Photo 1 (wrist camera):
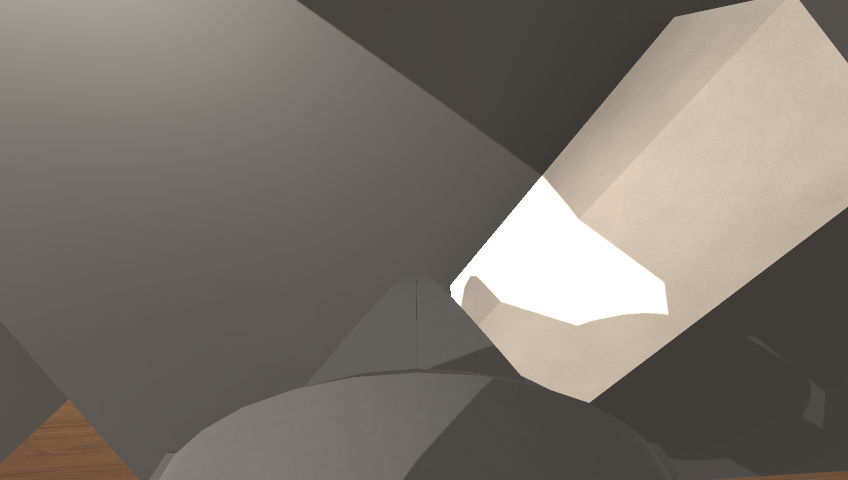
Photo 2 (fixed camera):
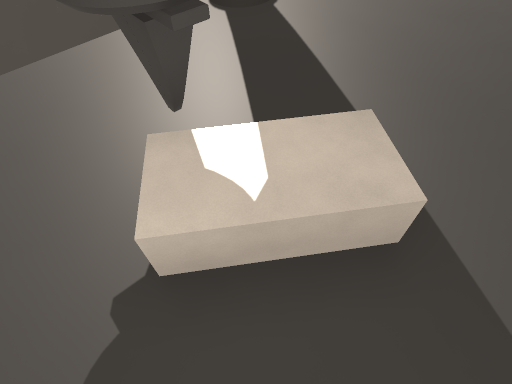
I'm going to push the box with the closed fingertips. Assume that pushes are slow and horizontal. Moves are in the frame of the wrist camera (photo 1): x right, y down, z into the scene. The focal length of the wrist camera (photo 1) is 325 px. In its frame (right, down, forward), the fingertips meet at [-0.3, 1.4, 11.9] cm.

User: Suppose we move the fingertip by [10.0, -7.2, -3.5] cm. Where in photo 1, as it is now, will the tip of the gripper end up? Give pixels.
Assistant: [798, 19]

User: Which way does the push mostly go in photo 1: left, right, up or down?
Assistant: right

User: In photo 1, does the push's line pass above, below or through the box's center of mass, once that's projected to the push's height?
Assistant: Above it

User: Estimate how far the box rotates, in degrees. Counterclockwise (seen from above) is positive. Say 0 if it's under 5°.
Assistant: -10
